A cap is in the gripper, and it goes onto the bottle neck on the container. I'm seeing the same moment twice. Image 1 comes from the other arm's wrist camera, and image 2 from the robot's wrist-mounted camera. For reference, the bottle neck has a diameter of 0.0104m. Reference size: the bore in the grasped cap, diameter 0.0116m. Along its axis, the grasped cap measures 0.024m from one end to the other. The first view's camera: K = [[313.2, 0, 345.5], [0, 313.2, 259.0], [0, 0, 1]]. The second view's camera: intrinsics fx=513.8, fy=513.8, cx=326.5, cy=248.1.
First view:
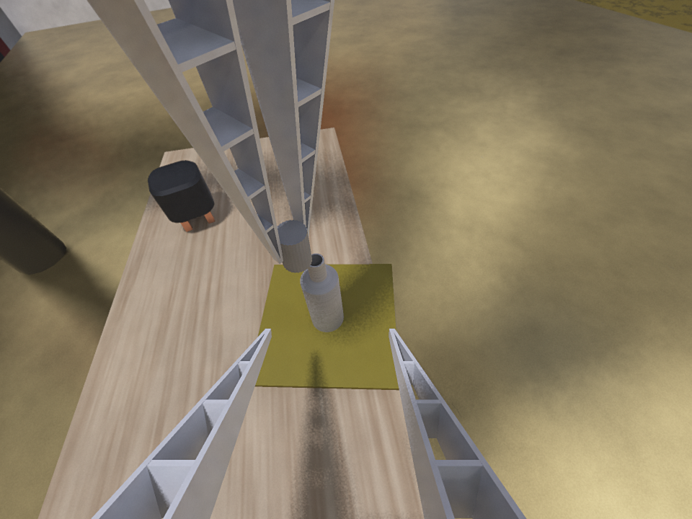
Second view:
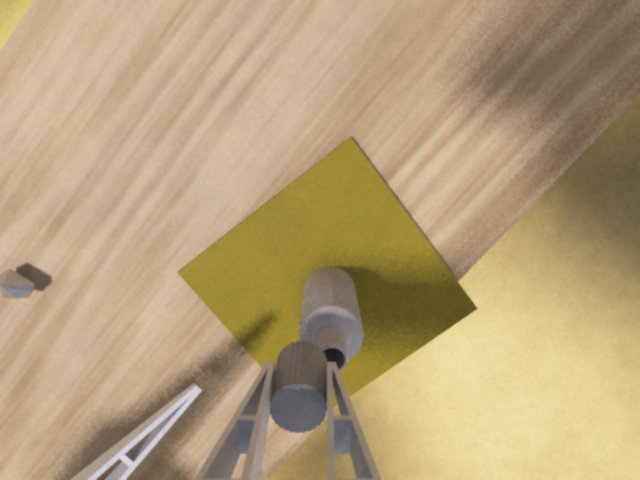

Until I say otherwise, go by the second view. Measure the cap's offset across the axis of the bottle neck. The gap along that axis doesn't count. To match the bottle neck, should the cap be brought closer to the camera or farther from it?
Farther

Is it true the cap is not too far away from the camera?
Yes

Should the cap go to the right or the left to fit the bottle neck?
It should go to the right.

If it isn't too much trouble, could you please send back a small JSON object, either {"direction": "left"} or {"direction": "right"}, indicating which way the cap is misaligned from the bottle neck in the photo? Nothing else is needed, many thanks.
{"direction": "left"}

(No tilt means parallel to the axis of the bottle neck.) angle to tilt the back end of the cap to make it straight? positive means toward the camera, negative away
+4°

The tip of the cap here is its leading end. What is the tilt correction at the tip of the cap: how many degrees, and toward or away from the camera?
4° away from the camera
